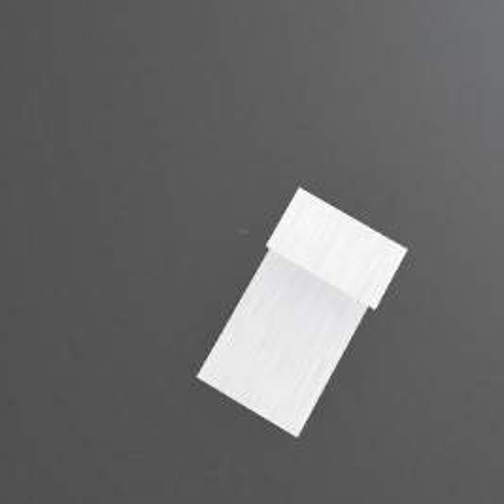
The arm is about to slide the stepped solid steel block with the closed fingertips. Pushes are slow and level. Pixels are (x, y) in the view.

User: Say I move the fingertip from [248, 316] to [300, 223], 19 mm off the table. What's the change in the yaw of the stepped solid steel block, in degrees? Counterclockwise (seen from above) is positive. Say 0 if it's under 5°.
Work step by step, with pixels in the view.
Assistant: In the view, it goes mostly up.
The center of mass is at [314, 284].
The push's line passes left of the center of mass.
Pushing up, left of the center of mass, turns it clockwise.
Answer: -31
